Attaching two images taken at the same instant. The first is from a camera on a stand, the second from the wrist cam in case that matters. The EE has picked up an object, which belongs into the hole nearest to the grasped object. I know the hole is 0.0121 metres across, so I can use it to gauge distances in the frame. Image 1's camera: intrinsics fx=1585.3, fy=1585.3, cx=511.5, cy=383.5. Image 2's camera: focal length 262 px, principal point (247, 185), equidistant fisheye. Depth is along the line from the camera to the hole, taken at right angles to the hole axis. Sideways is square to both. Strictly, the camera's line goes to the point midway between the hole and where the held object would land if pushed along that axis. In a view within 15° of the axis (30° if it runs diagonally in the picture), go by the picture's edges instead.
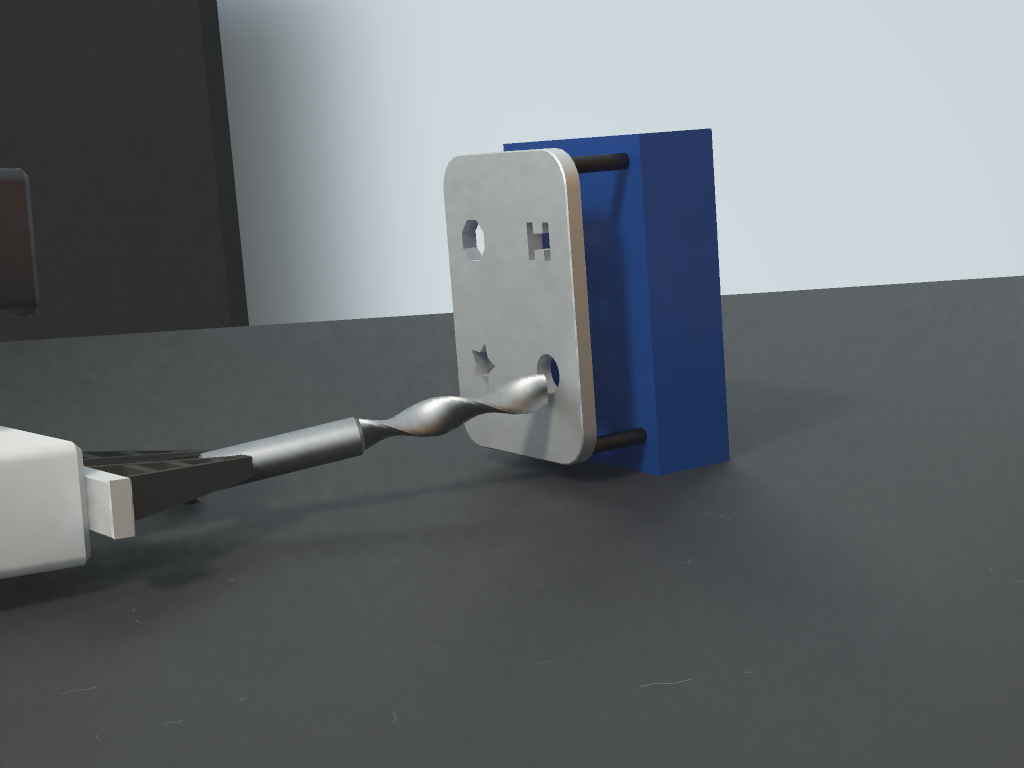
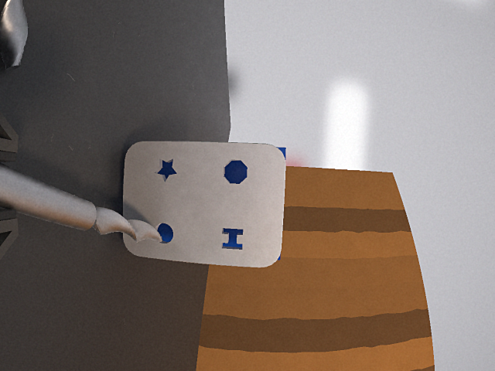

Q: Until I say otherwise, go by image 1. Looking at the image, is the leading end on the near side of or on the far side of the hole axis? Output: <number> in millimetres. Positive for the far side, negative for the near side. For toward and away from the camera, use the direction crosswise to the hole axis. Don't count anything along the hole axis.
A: -1
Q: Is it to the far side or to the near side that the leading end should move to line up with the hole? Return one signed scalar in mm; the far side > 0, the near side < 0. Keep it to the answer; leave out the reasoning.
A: 1
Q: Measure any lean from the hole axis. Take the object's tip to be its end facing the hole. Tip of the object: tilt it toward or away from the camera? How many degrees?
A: Away, 17.7°
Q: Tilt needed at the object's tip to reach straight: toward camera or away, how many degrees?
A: Away, 17.7°
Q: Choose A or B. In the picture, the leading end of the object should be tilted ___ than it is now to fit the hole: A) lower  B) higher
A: A
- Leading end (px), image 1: (544, 390)
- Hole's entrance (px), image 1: (547, 373)
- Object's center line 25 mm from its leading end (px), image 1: (466, 409)
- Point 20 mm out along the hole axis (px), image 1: (492, 383)
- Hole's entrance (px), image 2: (163, 233)
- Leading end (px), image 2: (154, 235)
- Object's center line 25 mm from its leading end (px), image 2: (131, 229)
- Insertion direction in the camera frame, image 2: [0.04, 0.00, 1.00]
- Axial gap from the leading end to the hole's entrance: 3 mm
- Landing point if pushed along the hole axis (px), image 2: (156, 235)
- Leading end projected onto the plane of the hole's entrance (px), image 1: (551, 388)
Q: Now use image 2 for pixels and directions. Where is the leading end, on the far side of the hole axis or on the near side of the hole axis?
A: Far side
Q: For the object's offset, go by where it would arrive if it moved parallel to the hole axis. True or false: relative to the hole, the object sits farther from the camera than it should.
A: True
